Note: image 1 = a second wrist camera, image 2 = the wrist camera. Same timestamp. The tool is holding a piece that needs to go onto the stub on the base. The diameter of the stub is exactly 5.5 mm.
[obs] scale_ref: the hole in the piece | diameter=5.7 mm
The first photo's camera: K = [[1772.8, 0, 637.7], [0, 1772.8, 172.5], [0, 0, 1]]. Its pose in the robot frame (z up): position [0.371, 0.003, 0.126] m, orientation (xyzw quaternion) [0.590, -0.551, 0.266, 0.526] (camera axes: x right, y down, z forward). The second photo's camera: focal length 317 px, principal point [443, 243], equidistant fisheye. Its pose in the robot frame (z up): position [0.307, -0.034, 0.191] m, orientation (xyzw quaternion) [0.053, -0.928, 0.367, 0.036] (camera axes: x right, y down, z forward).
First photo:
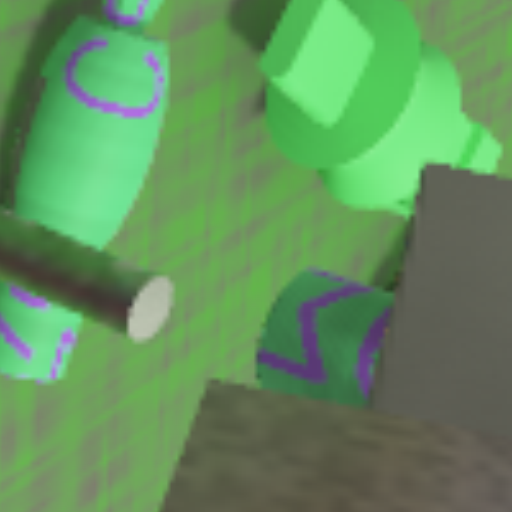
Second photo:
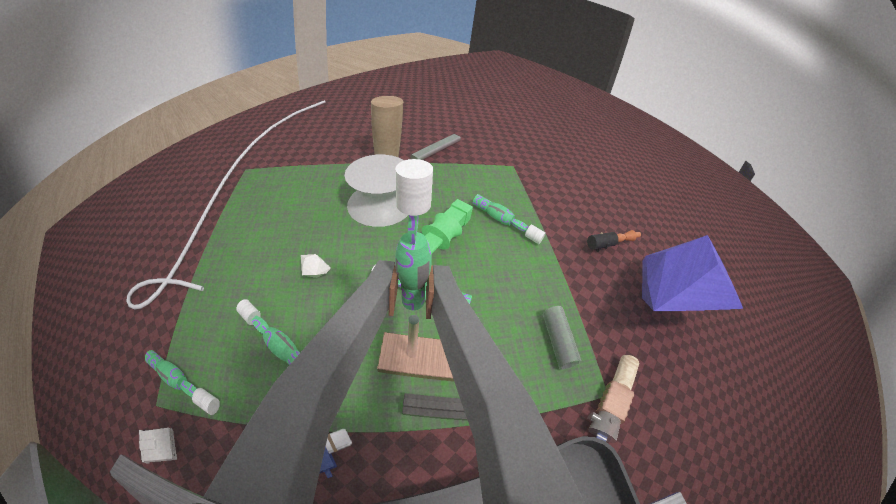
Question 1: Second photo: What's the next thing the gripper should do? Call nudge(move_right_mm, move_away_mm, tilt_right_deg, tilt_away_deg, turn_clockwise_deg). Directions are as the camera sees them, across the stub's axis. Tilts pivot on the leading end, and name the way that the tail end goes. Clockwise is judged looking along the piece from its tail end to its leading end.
nudge(0.7, -4.1, 2, -2, 0)
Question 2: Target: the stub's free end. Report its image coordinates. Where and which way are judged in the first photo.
[150, 308]
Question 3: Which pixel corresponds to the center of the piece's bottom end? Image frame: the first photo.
[291, 331]
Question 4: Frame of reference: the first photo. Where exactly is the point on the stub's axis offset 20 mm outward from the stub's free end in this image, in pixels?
[362, 399]
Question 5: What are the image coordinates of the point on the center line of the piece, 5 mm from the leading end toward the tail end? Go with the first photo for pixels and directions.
[346, 350]
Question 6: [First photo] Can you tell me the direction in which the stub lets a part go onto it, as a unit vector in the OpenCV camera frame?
[-0.89, -0.33, 0.30]
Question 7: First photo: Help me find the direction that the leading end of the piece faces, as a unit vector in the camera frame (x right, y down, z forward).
[-0.92, -0.29, 0.28]
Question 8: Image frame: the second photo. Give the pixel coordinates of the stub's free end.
[413, 319]
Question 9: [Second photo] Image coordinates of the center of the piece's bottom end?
[413, 301]
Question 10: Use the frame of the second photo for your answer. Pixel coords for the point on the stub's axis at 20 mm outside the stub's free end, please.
[415, 297]
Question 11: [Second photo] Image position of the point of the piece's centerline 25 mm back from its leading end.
[413, 267]
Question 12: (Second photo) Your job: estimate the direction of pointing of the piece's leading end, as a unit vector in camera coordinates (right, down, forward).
[-0.07, 0.71, 0.70]
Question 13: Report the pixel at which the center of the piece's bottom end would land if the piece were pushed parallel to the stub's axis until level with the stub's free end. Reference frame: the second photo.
[412, 312]
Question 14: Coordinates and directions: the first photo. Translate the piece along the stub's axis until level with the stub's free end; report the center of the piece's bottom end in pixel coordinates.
[183, 285]
